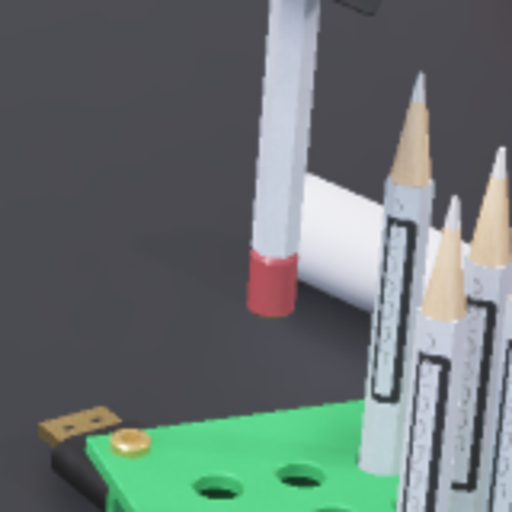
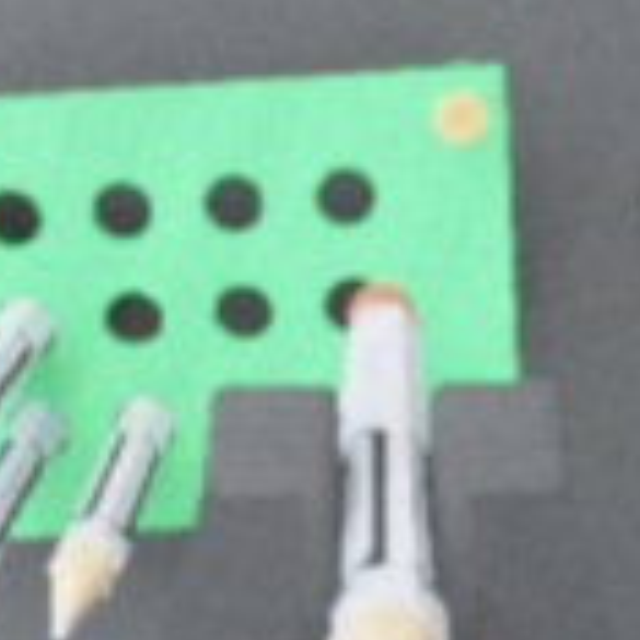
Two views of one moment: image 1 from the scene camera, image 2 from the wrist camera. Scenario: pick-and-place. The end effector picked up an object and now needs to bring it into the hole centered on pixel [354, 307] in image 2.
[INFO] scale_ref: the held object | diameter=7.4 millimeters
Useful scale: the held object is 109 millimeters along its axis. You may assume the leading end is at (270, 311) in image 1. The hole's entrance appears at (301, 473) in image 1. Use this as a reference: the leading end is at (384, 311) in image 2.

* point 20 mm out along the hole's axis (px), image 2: (352, 347)
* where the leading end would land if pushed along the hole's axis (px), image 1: (257, 466)
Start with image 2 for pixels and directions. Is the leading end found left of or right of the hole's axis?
right
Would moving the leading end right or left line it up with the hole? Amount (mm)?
left, 3.7 mm
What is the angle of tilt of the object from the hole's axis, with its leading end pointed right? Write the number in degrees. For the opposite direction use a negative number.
0
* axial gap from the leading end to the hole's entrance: 27.5 mm
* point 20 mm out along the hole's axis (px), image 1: (311, 361)
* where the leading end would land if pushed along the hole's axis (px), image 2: (383, 260)
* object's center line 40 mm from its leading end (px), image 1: (289, 73)
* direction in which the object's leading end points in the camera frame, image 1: [-0.08, 0.91, 0.40]
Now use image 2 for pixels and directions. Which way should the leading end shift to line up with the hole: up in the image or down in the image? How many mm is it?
down, 6.1 mm
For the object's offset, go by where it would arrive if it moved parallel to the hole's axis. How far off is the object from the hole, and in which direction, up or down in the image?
6.1 mm up
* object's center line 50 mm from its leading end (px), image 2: (386, 448)
